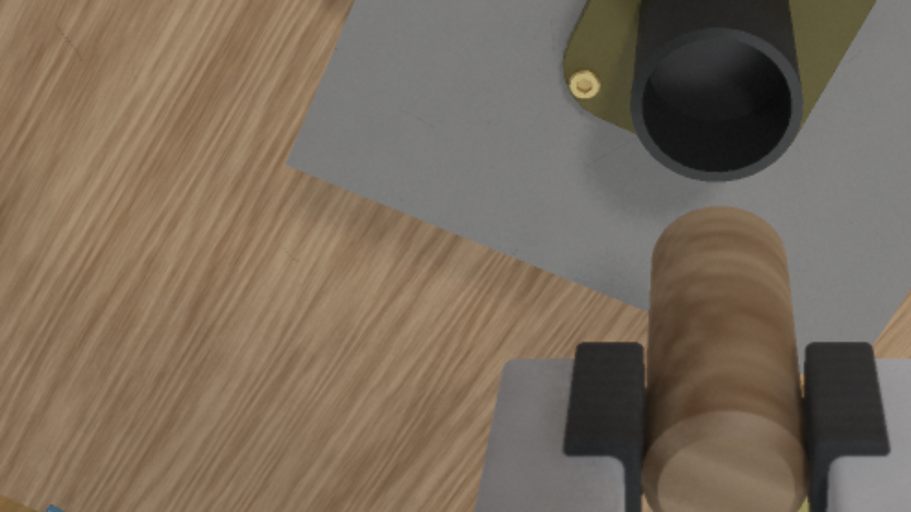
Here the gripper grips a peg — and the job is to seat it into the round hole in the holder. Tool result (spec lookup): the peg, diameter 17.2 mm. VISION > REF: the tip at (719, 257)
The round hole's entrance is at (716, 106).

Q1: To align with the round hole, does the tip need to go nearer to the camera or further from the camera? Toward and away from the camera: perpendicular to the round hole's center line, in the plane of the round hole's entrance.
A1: nearer

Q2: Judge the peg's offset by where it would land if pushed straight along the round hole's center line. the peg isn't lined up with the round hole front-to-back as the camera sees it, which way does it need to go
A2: forward, toward the camera

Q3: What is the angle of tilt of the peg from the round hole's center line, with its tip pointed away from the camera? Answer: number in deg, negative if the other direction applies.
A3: 0
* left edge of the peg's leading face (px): (665, 258)
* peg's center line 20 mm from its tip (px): (722, 353)
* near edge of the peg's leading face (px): (718, 210)
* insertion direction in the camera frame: [0.00, -0.42, 0.91]
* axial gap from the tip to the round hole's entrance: 3.0 cm
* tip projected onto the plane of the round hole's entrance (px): (717, 144)
